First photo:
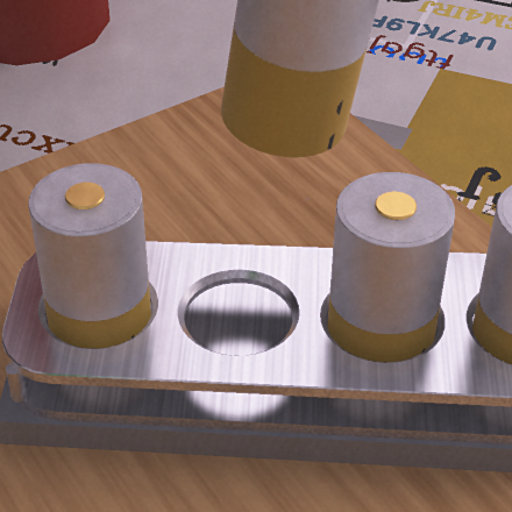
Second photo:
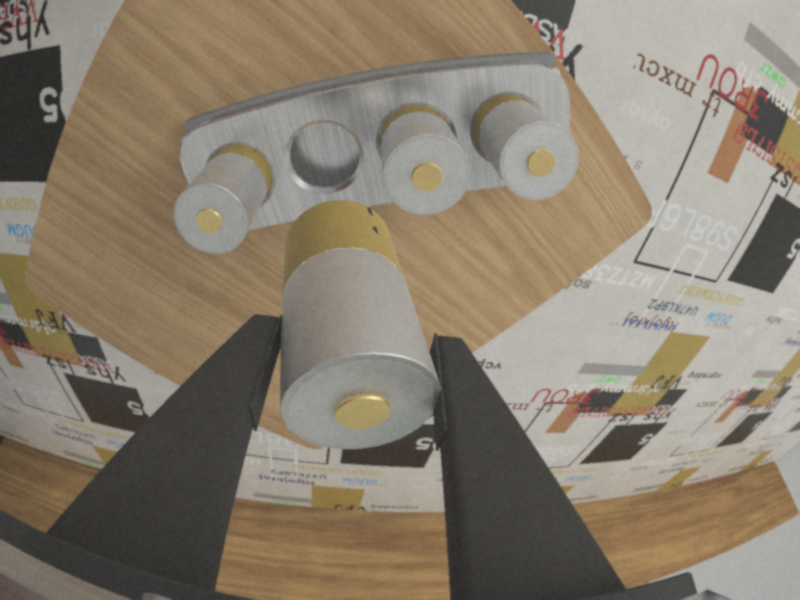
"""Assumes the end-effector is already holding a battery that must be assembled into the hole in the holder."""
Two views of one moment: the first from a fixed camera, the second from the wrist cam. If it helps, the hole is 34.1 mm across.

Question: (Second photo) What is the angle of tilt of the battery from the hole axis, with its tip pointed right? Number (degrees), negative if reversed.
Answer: -8

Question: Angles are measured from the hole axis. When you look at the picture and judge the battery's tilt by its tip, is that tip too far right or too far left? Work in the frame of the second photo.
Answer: The tip is too far left.
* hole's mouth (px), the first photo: (238, 311)
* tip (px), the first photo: (283, 117)
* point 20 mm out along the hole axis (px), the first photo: (238, 263)
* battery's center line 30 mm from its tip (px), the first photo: (303, 19)
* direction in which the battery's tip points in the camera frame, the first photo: [-0.09, 0.67, 0.74]
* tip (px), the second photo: (338, 246)
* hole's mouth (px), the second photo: (323, 158)
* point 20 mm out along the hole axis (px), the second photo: (318, 173)
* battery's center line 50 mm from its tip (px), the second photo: (355, 369)
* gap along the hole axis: 77 mm
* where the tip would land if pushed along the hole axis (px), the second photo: (350, 161)
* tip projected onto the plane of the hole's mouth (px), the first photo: (277, 322)
